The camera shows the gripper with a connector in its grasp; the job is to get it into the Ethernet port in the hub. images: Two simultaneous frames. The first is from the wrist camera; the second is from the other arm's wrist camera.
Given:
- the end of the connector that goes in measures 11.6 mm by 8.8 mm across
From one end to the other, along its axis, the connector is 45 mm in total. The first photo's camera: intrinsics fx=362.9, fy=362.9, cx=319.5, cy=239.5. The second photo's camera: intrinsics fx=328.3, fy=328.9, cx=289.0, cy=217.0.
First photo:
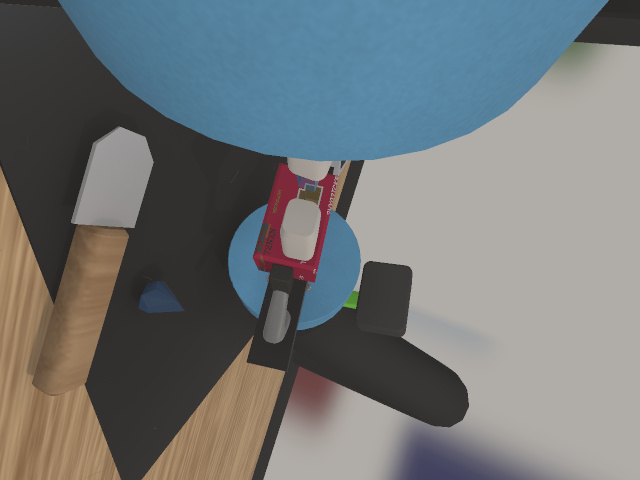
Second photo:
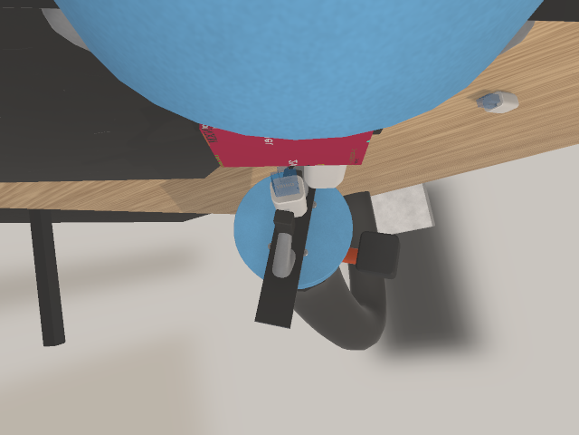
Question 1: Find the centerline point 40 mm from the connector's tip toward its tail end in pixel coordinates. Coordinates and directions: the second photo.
(291, 205)

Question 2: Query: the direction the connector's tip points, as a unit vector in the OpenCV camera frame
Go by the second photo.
[-0.09, -0.28, -0.96]

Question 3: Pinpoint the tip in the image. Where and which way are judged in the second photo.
(283, 176)

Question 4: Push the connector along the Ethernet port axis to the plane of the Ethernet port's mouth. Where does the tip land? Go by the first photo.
(309, 206)

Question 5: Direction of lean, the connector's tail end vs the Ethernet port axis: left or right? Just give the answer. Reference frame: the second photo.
right

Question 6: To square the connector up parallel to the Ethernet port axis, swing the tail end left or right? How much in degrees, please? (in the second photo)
left, 2 degrees

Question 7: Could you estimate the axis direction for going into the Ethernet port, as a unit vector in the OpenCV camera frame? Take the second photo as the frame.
[-0.05, -0.29, -0.96]

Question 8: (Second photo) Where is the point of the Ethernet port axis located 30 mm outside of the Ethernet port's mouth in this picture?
(273, 177)

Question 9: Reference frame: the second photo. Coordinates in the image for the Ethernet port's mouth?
(265, 142)

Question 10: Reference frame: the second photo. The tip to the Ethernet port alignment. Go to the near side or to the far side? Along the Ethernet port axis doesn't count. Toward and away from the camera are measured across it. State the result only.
far side

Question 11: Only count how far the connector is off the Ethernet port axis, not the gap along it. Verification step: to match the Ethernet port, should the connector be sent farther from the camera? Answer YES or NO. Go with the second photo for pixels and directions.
YES

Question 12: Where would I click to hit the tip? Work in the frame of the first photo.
(311, 176)

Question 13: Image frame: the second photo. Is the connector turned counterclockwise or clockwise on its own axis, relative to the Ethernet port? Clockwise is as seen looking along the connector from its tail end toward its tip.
clockwise

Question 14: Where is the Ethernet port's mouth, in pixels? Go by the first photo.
(311, 198)

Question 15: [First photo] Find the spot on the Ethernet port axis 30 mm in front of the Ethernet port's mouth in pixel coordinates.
(313, 165)

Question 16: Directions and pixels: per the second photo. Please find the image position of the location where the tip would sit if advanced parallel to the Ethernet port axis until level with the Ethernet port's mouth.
(278, 143)

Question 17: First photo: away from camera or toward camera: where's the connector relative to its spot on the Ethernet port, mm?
toward camera, 4.5 mm
